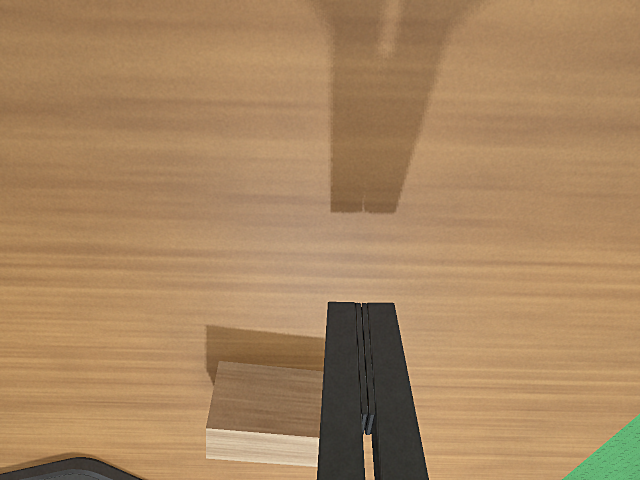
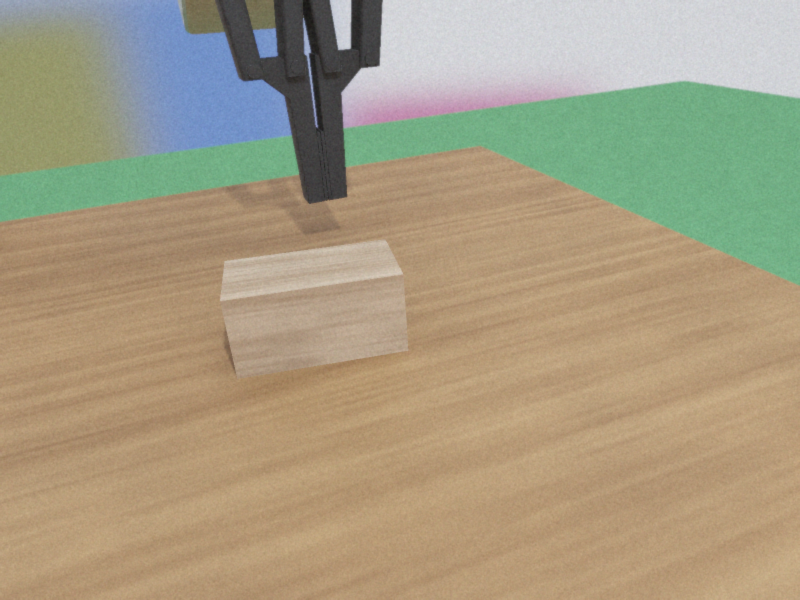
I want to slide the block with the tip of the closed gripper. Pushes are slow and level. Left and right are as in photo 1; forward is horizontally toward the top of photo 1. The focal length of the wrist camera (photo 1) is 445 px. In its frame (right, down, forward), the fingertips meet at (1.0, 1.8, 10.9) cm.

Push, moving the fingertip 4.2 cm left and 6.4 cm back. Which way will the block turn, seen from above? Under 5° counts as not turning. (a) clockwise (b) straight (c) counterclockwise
c
